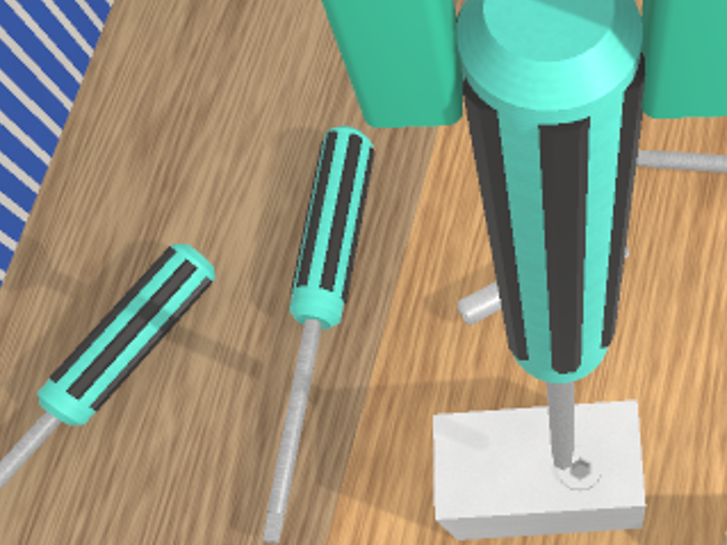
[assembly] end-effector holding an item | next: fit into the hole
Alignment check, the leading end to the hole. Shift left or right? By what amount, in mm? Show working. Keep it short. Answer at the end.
Leading end at [562, 460], hole at [580, 468]
Gap along the axis ≈ 18.5 mm
Pushed straight in, it lands at [566, 476]
Its miss has a component of 13.4 px left
Scale that way ≈ 3.2 px/mm
Offset = 13.4 / 3.2 = 4.2 mm
Answer: right, 4.2 mm
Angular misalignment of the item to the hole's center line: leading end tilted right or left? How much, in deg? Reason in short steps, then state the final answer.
Leading end at [562, 460]
50 mm back along its center line: [561, 402]
If it were straight, that would be at [549, 403]
The difference has a component of 11.9 px right
At about 4.32 px/mm, that's 11.9 / 4.32 = 2.8 mm
Its top leans asin(2.8 / 50) = 3° that way, so its leading end points left
Answer: left, 3°
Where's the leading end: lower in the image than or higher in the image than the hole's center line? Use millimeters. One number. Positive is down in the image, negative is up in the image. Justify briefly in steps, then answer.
Leading end at [562, 460], hole at [580, 468]
Gap along the axis ≈ 18.5 mm
Pushed straight in, it lands at [566, 476]
Its miss has a component of 7.7 px down in the image
Scale that way ≈ 3.11 px/mm
Offset = 7.7 / 3.11 = 2.5 mm
Answer: 2.5
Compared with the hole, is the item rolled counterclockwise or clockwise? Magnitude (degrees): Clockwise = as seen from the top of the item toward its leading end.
Can't tell exactly from this view: probably between 16° clockwise and 12° counterclockwise. A closer look or another angle would help.
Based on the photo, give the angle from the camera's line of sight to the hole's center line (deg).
15°
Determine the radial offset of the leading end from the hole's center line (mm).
4.9 mm
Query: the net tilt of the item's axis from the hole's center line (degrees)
3°
